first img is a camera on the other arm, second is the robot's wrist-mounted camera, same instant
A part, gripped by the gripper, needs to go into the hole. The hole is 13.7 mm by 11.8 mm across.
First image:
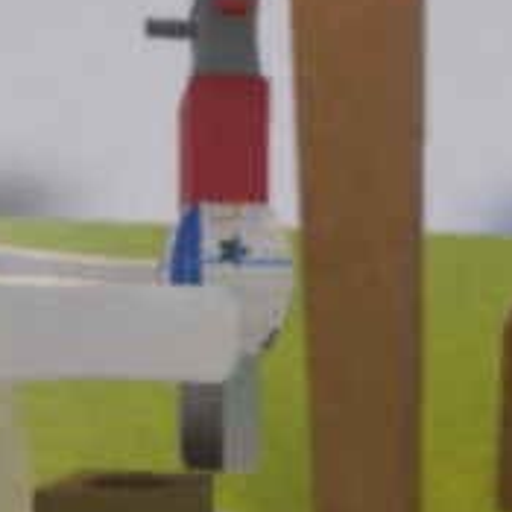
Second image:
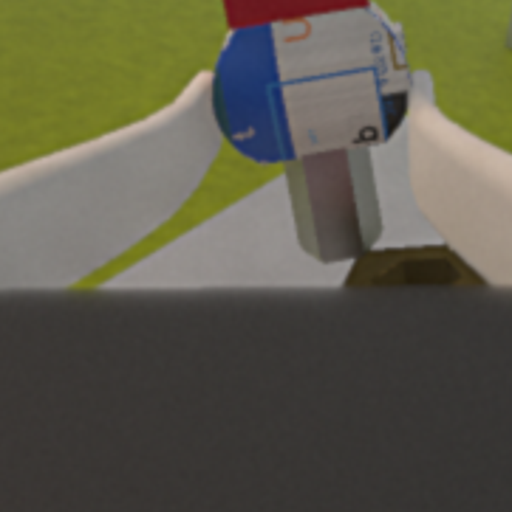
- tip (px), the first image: (218, 467)
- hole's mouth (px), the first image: (128, 481)
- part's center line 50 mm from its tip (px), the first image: (221, 130)
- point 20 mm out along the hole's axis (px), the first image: (130, 338)
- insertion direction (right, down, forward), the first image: [-0.02, 1.00, 0.08]
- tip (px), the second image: (342, 245)
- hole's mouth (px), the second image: (416, 277)
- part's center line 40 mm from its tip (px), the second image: (298, 1)
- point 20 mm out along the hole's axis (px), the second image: (392, 147)
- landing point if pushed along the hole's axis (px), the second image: (343, 250)
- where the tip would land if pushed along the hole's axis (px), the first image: (218, 471)
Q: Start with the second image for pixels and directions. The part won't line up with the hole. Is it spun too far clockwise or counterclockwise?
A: It's spun 16° too far counterclockwise.
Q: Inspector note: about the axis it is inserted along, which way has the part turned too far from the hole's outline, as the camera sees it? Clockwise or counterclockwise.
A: counterclockwise
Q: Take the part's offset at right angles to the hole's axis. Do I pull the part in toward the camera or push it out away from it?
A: Pull it in toward the camera, 14 mm.
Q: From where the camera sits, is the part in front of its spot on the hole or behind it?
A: behind
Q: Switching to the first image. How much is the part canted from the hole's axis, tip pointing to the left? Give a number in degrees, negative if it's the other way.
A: -1
